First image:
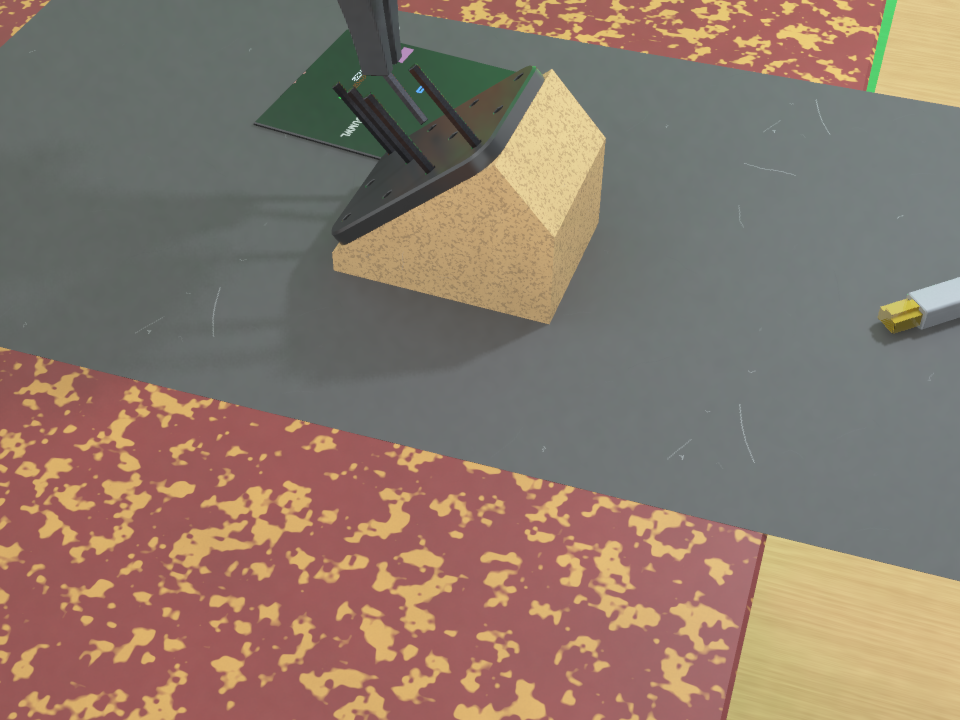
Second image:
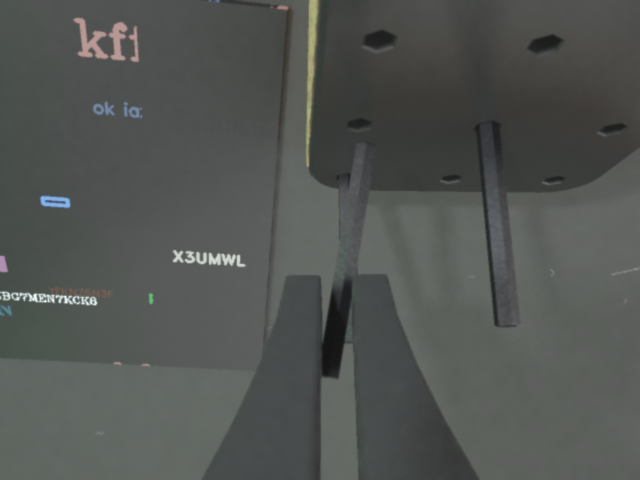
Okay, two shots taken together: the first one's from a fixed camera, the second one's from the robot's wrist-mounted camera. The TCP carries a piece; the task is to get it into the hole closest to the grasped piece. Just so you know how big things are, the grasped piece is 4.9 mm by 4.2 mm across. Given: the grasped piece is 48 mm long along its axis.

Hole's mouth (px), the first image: (432, 127)
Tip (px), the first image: (424, 122)
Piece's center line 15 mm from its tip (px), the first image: (404, 96)
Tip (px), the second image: (366, 145)
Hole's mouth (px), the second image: (359, 125)
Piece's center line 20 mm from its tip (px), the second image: (351, 237)
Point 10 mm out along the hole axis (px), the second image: (360, 169)
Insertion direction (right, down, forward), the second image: [-0.01, -0.96, 0.29]
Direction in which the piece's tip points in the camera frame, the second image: [0.17, -0.97, 0.19]
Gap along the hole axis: 4.5 mm
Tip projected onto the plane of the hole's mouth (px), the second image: (365, 125)
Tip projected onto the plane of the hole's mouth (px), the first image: (430, 129)

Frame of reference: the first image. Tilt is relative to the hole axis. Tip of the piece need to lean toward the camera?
No

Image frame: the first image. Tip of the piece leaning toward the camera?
Yes

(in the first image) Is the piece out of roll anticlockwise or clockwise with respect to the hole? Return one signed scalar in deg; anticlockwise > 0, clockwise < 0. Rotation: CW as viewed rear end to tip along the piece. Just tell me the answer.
5

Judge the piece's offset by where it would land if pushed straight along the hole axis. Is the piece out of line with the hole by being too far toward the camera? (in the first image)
Yes

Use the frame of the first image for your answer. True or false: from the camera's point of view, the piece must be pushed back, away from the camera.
True
